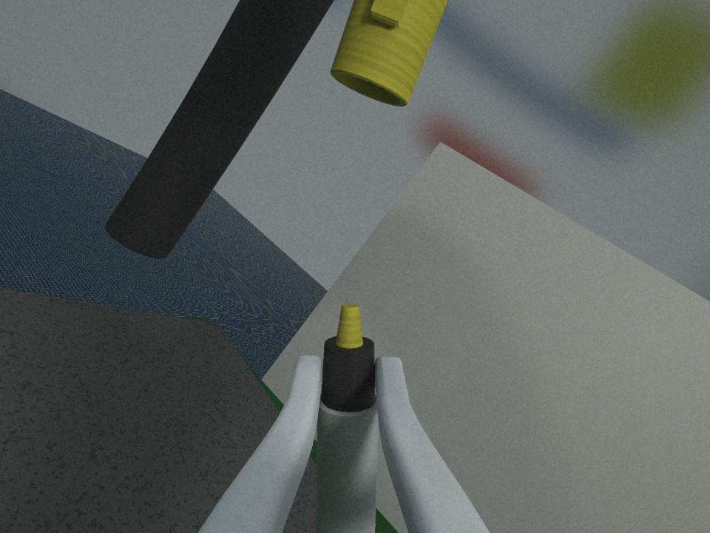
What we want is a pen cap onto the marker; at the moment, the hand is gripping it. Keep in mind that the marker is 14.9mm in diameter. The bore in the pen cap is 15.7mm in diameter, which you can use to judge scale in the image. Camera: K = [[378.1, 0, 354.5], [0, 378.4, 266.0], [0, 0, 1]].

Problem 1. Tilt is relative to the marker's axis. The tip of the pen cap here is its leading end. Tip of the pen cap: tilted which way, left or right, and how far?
20° to the left
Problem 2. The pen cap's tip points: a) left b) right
a
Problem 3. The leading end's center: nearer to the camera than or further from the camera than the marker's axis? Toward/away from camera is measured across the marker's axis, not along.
nearer
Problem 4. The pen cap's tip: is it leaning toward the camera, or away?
away
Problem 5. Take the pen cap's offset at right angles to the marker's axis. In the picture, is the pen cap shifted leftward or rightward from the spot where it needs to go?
It's shifted rightward.
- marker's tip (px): (350, 305)
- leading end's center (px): (368, 90)
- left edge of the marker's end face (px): (341, 305)
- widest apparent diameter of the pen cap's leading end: 83 px
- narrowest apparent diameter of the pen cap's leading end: 16 px
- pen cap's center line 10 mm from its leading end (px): (385, 44)
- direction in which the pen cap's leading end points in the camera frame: [-0.36, 0.90, 0.24]
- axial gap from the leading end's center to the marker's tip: 52 mm
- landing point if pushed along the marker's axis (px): (363, 311)
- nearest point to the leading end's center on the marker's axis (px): (354, 97)
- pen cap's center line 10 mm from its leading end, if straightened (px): (369, 42)
